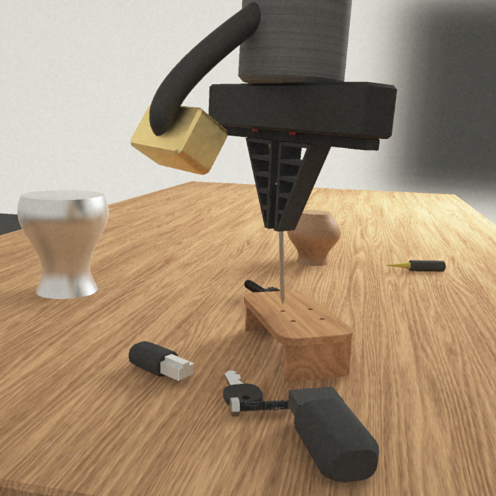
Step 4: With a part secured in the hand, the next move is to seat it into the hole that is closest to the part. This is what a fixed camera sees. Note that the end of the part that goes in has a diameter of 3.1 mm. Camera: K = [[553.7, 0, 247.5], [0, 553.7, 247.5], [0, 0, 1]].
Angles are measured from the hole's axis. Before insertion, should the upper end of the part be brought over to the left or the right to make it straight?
right
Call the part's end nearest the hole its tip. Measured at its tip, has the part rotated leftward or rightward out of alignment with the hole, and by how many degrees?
Rightward, 4°
